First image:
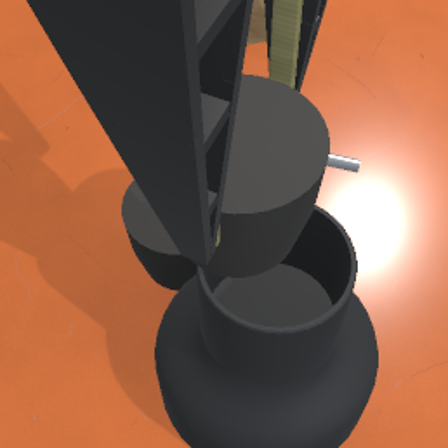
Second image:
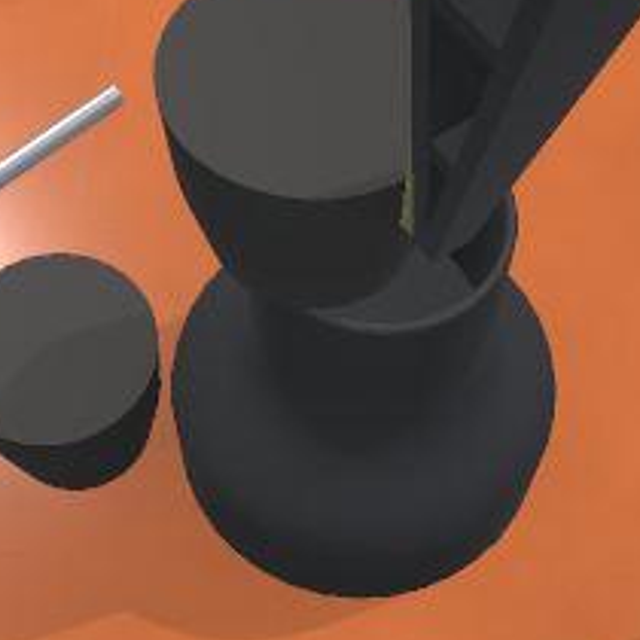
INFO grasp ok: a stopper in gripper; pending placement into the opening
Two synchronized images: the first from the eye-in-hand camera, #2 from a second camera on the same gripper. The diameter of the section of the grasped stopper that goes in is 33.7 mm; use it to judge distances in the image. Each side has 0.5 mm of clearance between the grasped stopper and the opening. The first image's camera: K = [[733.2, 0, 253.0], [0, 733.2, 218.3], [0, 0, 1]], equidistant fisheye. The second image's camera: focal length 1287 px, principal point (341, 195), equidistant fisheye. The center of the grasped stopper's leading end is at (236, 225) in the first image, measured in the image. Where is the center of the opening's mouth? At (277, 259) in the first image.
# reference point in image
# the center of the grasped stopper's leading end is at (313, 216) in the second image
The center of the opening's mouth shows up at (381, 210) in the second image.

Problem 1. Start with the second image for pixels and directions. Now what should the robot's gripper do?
Move the stopper 9 mm to the right and 6 mm away from the viewer. Then guide it straight in.

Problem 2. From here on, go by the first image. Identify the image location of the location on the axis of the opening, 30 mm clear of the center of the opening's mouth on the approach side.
(285, 180)

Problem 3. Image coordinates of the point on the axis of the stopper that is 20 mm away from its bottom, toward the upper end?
(237, 170)

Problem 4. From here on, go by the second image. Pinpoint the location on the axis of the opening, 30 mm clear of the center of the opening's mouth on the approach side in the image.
(394, 67)

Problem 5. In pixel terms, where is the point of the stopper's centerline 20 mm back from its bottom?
(314, 121)

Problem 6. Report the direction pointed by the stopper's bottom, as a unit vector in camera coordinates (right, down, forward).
[-0.03, 0.57, 0.82]

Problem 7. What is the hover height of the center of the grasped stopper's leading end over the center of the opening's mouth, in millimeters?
6

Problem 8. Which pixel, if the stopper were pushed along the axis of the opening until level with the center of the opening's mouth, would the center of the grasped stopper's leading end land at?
(312, 243)

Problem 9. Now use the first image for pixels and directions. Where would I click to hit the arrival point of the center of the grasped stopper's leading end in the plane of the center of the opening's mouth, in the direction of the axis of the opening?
(236, 240)
